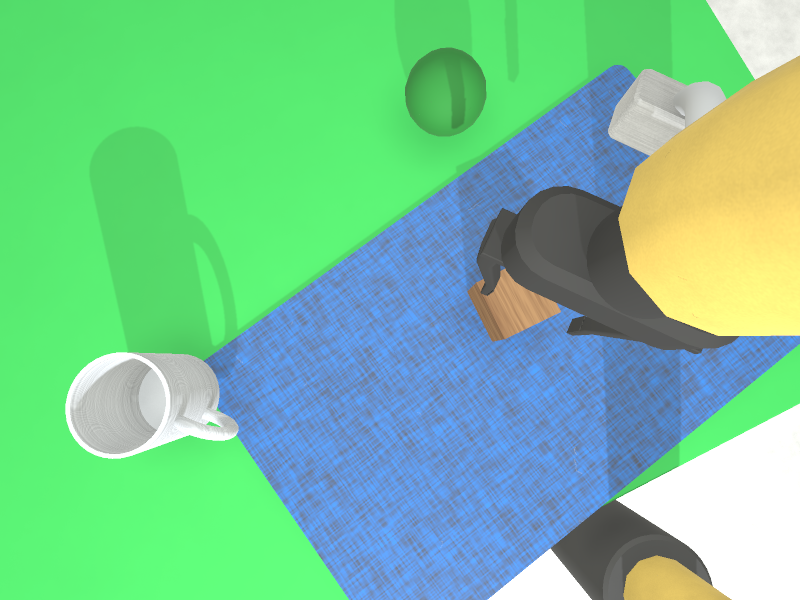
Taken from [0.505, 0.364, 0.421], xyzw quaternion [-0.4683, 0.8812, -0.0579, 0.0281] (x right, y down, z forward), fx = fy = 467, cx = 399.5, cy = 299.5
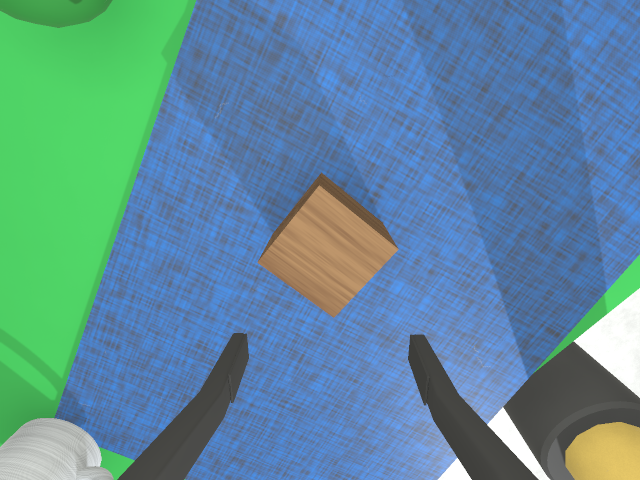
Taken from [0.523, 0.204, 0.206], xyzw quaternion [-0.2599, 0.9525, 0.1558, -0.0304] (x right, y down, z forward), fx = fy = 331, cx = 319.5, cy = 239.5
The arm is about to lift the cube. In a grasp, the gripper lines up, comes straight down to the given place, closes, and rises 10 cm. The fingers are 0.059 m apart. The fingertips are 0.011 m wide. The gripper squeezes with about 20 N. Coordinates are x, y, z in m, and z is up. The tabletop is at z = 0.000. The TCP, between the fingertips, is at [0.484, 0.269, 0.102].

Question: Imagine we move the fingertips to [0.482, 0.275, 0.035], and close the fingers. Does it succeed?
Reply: No.

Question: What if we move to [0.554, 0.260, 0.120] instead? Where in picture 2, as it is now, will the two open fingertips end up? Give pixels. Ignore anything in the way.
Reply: [26, 251] and [233, 251]

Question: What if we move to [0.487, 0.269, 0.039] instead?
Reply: [270, 272] and [378, 273]

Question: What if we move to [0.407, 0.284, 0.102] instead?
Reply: [397, 454] and [541, 457]

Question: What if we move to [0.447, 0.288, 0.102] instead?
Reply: [311, 421] and [459, 423]

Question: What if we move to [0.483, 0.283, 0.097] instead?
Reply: [237, 364] and [386, 365]

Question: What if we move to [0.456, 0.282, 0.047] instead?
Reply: [306, 323] and [413, 324]

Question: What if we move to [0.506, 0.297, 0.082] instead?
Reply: [185, 342] and [319, 343]
